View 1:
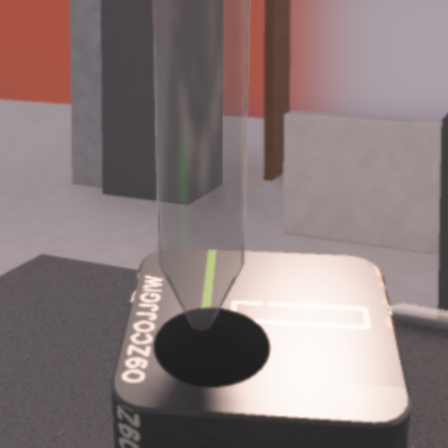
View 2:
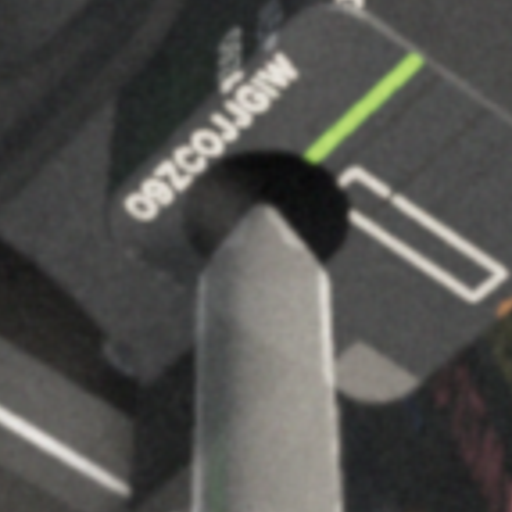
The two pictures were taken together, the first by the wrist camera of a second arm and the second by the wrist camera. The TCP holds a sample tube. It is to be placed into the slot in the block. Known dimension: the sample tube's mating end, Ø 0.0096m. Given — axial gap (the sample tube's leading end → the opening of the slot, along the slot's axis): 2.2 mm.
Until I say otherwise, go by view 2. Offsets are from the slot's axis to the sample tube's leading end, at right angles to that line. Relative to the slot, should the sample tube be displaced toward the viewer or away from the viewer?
Away from the viewer
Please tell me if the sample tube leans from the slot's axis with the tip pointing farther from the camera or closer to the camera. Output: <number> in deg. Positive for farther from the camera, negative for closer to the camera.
0
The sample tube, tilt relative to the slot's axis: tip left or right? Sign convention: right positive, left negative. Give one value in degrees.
0
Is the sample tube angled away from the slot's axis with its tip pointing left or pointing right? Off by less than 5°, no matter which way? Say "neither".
neither
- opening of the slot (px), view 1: [211, 344]
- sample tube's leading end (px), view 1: [201, 323]
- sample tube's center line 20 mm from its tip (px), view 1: [201, 168]
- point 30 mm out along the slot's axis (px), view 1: [210, 104]
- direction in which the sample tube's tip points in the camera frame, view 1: [0.01, 0.94, 0.33]
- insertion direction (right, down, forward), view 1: [0.02, 0.94, 0.33]
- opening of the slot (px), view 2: [266, 216]
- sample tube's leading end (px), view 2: [261, 218]
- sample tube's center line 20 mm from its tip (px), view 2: [264, 394]
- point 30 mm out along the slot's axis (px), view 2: [268, 488]
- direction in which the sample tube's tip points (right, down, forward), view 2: [0.07, -0.55, 0.83]
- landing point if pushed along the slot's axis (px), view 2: [261, 201]
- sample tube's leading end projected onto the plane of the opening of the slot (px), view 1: [201, 338]
